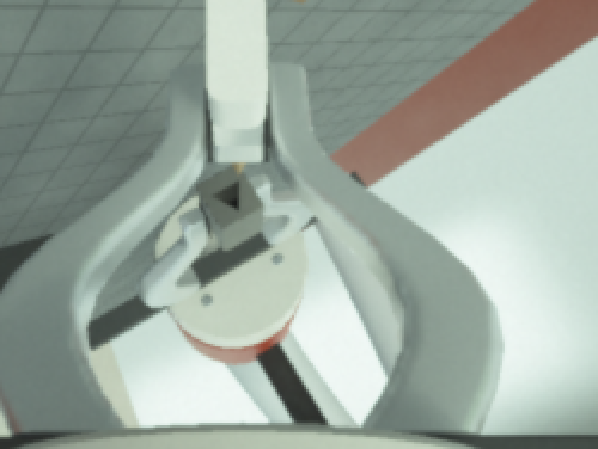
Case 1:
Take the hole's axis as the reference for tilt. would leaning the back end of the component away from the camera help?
yes
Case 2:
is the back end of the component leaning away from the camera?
no
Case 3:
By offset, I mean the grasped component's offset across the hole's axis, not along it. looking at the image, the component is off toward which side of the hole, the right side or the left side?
the right side
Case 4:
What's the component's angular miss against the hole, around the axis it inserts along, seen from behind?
30 degrees clockwise
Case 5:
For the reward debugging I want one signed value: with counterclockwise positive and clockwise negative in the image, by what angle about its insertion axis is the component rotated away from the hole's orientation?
-30°
